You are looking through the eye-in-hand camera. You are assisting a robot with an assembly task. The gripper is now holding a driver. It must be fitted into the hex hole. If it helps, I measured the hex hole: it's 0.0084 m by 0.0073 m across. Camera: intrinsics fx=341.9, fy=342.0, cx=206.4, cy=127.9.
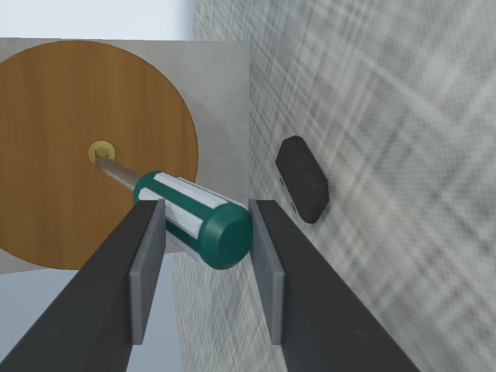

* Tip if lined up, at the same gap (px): [100, 156]
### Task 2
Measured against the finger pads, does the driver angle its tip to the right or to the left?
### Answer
Left
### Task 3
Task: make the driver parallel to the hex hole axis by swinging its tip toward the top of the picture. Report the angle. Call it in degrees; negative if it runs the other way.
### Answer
+1
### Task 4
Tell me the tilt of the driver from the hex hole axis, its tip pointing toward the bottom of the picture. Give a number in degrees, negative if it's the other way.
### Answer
+1
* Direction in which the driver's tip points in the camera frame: [-0.56, -0.10, 0.82]
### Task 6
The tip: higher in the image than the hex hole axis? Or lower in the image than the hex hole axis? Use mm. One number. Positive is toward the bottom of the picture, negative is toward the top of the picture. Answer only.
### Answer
+3.0
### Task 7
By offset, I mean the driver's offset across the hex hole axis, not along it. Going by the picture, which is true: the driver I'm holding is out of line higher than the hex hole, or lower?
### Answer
lower
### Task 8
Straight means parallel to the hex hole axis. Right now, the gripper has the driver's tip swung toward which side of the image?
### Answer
Left
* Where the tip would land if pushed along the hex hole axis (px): [102, 158]
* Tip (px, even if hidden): [101, 162]
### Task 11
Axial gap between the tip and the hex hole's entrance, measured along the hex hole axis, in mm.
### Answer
Unclear from nearly end-on: about 0 to 15 mm. A side view would help.
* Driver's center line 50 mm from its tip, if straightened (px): [92, 192]
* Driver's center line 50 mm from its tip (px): [138, 184]
